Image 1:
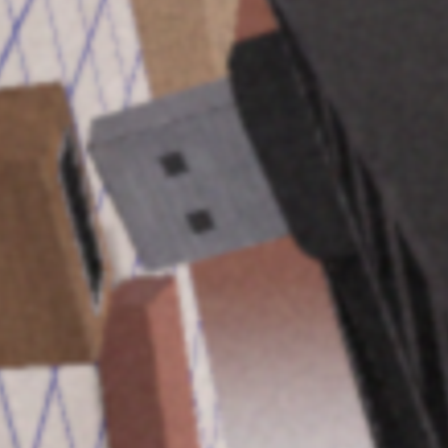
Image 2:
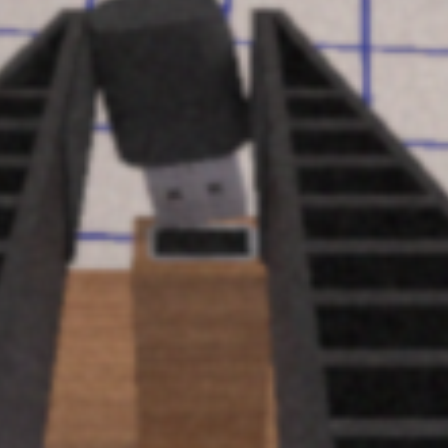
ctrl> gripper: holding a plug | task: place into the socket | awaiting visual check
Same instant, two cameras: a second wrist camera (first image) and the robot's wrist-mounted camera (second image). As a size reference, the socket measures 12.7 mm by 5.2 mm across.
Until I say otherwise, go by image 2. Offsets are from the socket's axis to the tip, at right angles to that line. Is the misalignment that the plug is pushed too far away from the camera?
Yes

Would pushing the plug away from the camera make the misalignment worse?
Yes

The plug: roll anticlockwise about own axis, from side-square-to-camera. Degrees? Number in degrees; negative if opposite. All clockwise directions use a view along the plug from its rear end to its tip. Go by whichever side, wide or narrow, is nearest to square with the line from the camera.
-9

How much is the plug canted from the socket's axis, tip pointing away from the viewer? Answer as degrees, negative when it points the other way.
-3

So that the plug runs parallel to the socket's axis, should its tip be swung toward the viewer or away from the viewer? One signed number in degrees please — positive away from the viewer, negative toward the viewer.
3

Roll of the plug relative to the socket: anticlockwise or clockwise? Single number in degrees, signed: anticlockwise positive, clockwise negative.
0

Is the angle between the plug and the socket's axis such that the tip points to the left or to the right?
Right

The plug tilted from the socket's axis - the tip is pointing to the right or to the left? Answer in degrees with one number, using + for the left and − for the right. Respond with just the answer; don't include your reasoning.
-11

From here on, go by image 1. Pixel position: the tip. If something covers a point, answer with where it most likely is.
(117, 196)

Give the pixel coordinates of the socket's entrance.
(81, 220)

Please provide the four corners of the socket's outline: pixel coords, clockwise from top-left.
(68, 129), (104, 267), (95, 310), (58, 168)

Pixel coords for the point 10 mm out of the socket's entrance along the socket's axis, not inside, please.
(213, 208)

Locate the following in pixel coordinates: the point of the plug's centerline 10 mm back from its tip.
(241, 160)

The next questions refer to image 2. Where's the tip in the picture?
(203, 213)

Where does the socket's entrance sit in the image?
(202, 242)

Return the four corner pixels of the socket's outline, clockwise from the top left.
(153, 228), (250, 228), (251, 256), (152, 256)

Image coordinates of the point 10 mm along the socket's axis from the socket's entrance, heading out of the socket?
(202, 185)

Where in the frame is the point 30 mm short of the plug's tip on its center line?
(156, 23)

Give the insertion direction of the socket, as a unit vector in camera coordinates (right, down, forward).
[0.00, 0.78, 0.62]

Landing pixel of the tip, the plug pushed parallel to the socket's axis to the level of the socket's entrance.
(203, 226)

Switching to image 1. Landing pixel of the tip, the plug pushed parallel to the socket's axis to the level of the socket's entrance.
(87, 199)

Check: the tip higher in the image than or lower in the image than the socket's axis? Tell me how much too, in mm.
Higher, 1.5 mm

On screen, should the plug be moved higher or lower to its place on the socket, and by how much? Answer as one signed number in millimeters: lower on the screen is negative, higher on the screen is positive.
-1.5 mm
